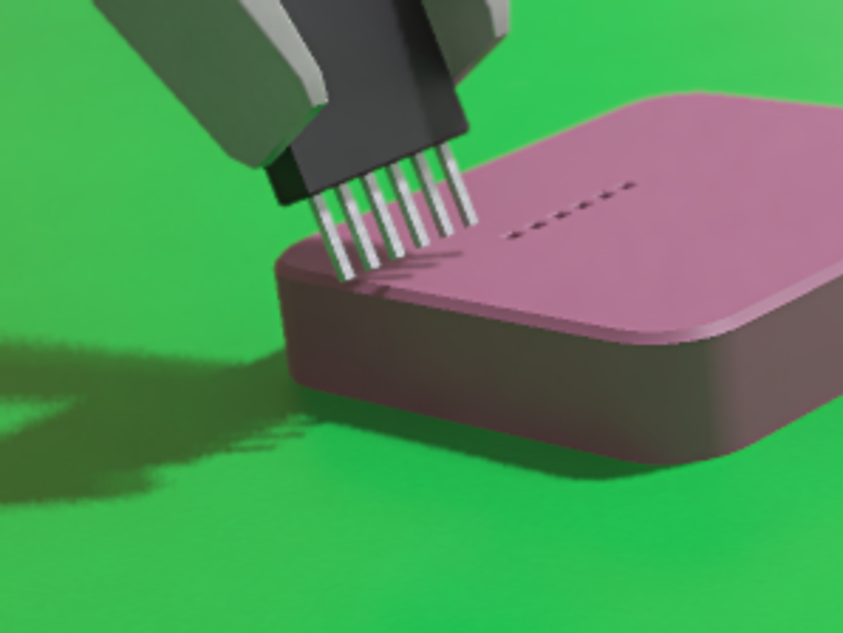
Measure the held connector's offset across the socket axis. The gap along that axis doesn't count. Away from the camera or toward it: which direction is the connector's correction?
Away from the camera.
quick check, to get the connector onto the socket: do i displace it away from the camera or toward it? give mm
away from the camera, 12 mm
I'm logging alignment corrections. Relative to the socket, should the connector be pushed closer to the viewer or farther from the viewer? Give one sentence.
It should be pushed farther from the viewer.
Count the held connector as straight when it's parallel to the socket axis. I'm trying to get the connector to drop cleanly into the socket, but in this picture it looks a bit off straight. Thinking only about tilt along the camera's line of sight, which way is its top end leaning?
Away from the camera
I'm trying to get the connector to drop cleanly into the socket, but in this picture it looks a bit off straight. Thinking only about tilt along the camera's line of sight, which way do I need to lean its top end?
Toward the camera
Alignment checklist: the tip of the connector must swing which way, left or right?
left
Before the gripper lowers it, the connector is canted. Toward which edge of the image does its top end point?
Left
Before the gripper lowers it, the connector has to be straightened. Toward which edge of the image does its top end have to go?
Right
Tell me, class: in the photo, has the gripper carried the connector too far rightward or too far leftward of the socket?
It has carried it too far leftward.
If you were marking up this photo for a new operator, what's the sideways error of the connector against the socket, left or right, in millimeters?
Left, 12 mm
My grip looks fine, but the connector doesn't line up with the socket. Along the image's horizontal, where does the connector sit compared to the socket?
To the left of it.
